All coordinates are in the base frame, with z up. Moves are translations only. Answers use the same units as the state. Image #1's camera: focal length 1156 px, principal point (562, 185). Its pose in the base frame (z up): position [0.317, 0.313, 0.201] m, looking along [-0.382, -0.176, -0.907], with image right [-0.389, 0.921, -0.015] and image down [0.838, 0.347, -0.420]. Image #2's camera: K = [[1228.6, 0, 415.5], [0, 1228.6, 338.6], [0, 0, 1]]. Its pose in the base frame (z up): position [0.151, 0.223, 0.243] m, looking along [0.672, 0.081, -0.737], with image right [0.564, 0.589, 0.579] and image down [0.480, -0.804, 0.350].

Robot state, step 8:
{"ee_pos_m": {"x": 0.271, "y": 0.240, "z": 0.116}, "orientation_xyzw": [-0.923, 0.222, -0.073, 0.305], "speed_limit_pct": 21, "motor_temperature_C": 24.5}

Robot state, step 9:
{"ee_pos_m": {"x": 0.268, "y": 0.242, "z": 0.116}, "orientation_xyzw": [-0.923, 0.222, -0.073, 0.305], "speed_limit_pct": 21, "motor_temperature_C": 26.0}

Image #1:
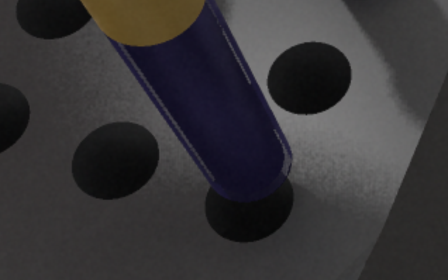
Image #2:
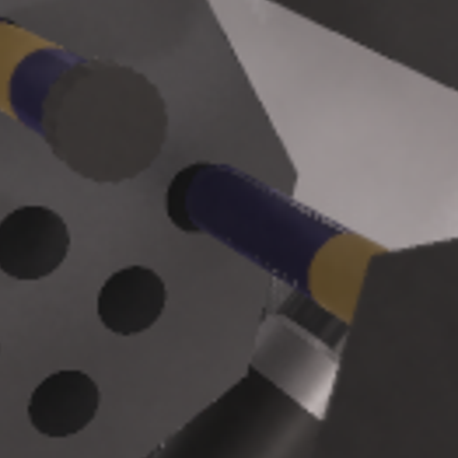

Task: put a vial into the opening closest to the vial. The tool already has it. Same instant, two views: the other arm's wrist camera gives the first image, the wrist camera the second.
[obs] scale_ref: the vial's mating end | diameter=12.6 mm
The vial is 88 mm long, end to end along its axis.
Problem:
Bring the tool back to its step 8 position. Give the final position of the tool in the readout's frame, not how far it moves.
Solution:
{"x": 0.271, "y": 0.240, "z": 0.116}
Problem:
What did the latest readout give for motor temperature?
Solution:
26.0 C
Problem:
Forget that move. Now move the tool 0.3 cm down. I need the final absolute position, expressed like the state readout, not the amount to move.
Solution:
{"x": 0.268, "y": 0.242, "z": 0.113}
